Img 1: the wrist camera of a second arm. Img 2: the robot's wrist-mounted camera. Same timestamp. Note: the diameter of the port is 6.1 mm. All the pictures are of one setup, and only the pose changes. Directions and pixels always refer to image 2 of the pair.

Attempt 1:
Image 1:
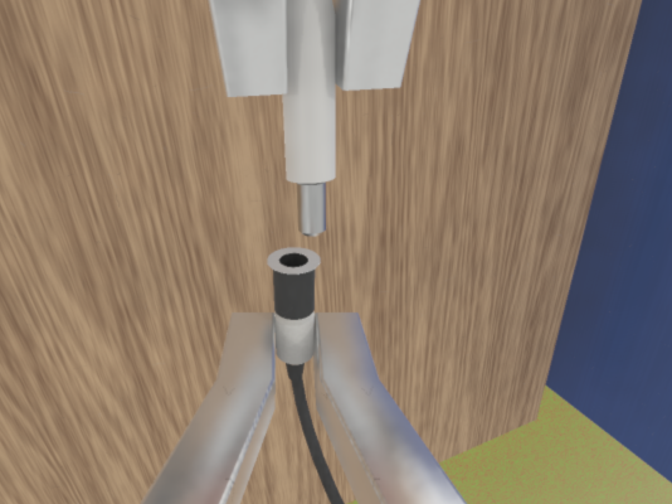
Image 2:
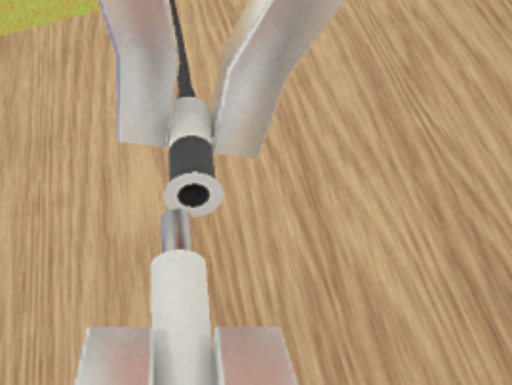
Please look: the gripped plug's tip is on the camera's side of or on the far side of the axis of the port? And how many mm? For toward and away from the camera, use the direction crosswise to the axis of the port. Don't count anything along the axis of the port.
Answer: 2.0 mm to the camera's side

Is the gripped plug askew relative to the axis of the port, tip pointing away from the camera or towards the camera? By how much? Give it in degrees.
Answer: 6.7° towards

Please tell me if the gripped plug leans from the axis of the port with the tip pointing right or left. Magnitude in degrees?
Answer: 0.0°
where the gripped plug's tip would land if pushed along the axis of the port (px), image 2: (174, 188)
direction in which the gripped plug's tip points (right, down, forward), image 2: [-0.03, -0.83, 0.56]

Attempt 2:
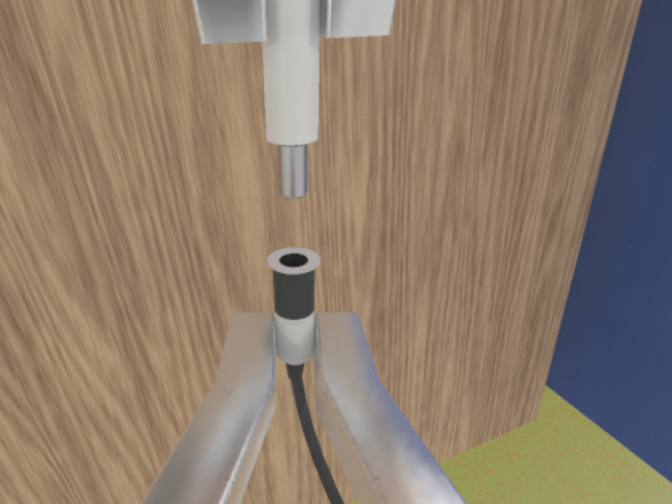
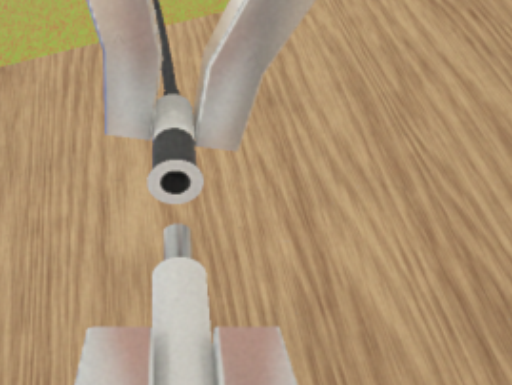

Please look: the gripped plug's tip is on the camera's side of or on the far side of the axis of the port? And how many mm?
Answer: 0.0 mm

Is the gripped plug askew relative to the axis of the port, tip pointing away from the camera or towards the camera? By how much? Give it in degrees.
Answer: 0.0°

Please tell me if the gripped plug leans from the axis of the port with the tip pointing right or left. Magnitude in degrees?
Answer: 0.0°
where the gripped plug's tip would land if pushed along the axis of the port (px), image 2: (175, 182)
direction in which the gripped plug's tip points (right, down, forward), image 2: [-0.02, -0.72, 0.69]

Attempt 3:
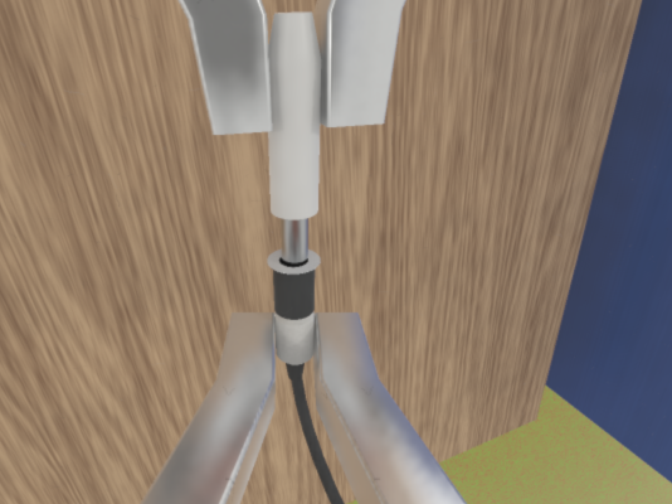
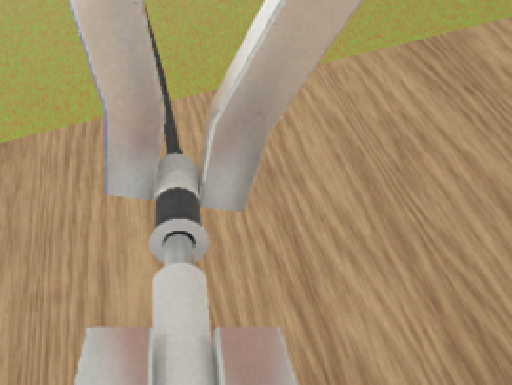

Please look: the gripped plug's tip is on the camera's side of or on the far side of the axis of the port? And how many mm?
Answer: 0.0 mm

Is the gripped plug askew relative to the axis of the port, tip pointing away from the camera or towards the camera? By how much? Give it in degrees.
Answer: 0.2° towards

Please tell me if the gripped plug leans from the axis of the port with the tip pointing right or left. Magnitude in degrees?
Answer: 0.3° right
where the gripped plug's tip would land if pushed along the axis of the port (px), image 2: (178, 243)
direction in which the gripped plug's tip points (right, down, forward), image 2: [-0.01, -0.64, 0.76]
